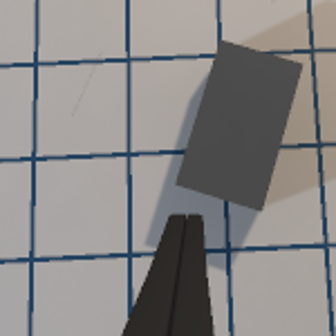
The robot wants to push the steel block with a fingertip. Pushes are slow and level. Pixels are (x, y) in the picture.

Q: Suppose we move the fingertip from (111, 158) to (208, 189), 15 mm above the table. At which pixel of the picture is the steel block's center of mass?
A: (240, 125)

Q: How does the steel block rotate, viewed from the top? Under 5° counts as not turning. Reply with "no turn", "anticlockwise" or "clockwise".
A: anticlockwise
